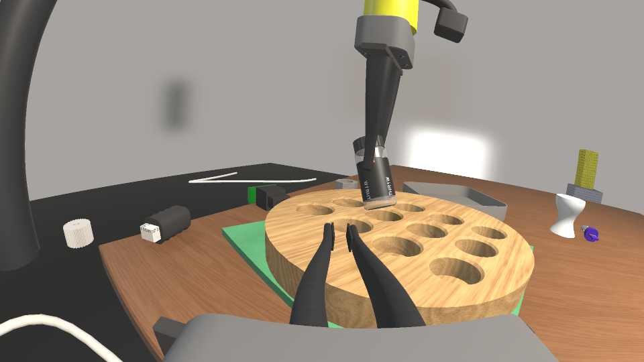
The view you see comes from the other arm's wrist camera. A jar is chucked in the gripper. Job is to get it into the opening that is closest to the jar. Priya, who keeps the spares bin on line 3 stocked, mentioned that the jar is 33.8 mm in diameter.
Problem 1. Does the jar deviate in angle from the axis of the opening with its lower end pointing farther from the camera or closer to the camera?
Closer

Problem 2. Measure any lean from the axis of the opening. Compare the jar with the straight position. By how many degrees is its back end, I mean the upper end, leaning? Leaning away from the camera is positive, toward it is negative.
+20°

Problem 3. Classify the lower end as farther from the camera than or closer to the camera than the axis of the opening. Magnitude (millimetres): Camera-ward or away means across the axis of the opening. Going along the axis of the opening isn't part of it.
Hard to tell from this view: somewhere between 8.0 mm closer and 7.0 mm farther. A closer look or another angle would help.

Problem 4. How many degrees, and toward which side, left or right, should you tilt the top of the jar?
18 degrees, right

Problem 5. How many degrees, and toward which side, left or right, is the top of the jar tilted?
18 degrees, left

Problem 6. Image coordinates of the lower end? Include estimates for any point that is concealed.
(380, 207)

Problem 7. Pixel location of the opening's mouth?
(383, 214)

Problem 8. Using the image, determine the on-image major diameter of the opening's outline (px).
36

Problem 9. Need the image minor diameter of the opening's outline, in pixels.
11

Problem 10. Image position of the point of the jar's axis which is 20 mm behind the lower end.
(377, 188)

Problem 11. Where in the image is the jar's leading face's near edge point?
(379, 206)

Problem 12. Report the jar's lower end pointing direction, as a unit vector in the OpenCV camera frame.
[0.15, 0.97, -0.19]

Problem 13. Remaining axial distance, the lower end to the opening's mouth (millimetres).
7.0 mm

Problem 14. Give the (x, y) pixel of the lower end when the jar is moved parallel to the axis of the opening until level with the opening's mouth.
(380, 214)
